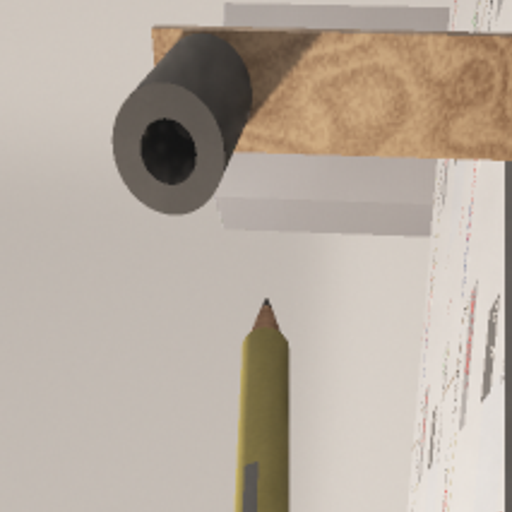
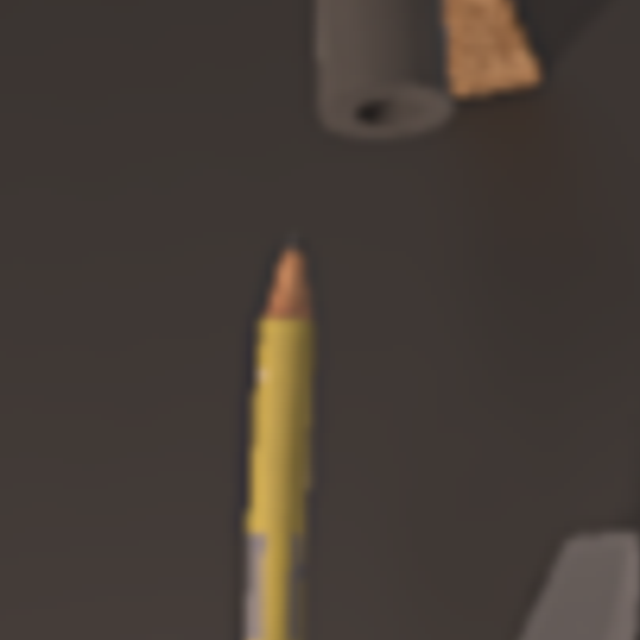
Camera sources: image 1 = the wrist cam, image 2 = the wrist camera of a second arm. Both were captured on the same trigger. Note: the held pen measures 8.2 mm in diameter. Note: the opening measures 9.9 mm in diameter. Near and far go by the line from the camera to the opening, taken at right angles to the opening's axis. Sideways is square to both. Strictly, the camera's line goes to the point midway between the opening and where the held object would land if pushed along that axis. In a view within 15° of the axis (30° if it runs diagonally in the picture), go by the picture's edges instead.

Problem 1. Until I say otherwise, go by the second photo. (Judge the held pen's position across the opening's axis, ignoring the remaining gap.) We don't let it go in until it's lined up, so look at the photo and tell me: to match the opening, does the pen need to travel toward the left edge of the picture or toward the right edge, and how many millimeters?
Toward the right edge, 14.9 mm
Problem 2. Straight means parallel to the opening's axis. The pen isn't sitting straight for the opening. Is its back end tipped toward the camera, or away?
Away
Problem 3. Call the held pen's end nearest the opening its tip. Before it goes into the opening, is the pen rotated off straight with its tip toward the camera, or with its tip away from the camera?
It's rotated with its tip toward the camera.
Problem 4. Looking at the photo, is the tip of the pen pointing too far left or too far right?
It's pointing too far right.
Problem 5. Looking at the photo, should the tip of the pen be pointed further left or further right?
It should be pointed further left.
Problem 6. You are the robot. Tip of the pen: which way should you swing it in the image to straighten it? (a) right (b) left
b
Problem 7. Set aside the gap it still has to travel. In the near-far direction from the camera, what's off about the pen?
It's too far from the camera.
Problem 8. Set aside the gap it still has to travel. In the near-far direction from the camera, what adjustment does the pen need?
Move it nearer the camera.
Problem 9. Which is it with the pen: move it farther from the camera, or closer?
Move it closer to the camera, 22.8 mm.
